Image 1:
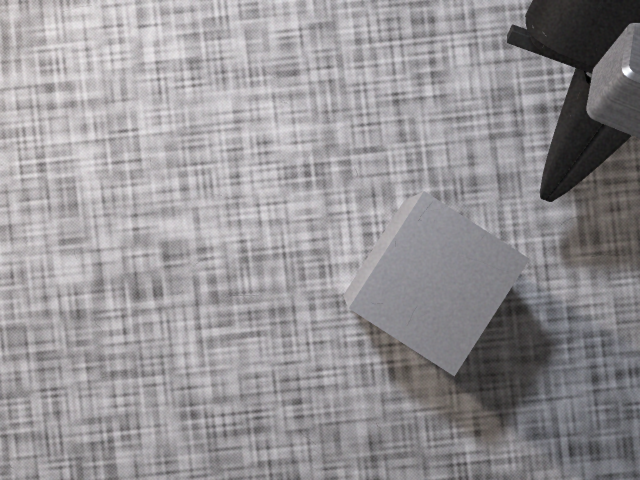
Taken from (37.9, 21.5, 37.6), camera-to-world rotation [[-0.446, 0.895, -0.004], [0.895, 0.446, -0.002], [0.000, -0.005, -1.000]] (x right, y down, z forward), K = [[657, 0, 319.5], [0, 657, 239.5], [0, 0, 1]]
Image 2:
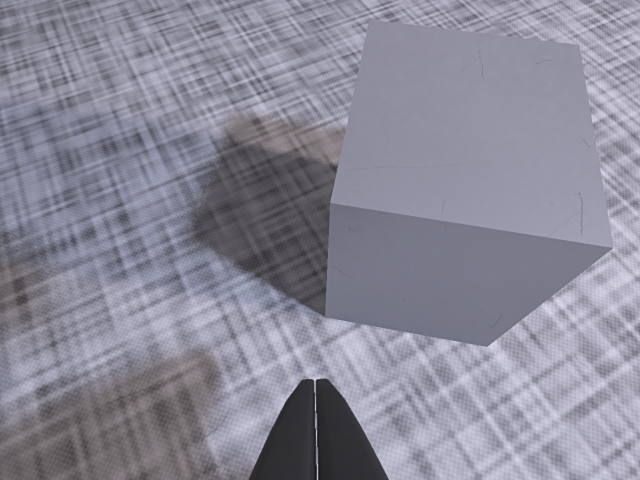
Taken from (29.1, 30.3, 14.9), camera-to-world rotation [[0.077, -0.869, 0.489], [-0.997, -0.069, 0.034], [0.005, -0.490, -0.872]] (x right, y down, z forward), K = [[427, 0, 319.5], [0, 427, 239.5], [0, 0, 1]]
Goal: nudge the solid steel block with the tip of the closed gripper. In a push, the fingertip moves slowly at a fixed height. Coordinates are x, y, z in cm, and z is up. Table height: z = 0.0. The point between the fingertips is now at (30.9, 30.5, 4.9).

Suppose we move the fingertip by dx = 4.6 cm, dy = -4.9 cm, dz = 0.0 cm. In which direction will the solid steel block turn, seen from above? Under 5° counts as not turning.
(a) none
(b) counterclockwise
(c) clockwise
b
